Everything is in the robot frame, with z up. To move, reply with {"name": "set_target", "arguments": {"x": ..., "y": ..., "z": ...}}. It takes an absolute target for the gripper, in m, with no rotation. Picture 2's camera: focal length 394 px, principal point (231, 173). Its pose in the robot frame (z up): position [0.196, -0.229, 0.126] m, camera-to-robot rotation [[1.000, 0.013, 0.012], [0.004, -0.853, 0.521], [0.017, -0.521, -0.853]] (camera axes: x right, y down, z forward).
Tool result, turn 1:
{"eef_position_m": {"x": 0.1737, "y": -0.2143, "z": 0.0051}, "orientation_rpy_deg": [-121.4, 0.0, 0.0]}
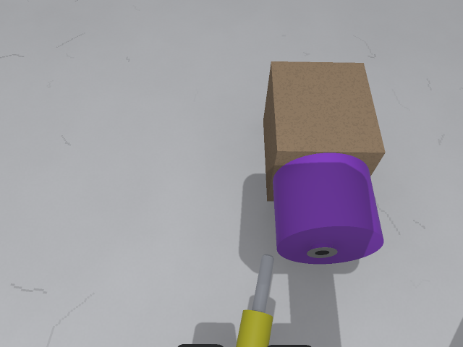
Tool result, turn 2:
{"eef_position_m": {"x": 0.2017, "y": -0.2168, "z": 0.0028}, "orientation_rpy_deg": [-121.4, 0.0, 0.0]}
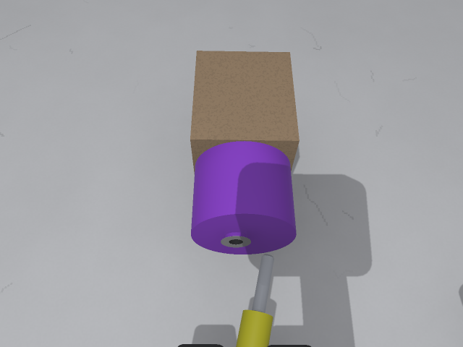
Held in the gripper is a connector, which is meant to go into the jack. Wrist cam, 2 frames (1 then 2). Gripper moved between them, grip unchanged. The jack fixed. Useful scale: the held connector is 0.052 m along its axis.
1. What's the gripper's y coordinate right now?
-0.2168 m
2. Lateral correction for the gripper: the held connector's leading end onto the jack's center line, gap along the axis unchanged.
{"name": "set_target", "arguments": {"x": 0.1915, "y": -0.2168, "z": 0.0026}}
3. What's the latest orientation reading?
[-121.4, 0.0, 0.0]
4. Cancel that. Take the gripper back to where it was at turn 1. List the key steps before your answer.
Now at {"x": 0.2017, "y": -0.2168, "z": 0.0028}
Move by {"x": -0.0280, "y": 0.0025, "z": 0.0023}
x: 0.2017 - 0.0280 = 0.1737
y: -0.2168 + 0.0025 = -0.2143
z: 0.0028 + 0.0023 = 0.0051
Answer: {"name": "set_target", "arguments": {"x": 0.1737, "y": -0.2143, "z": 0.0051}}
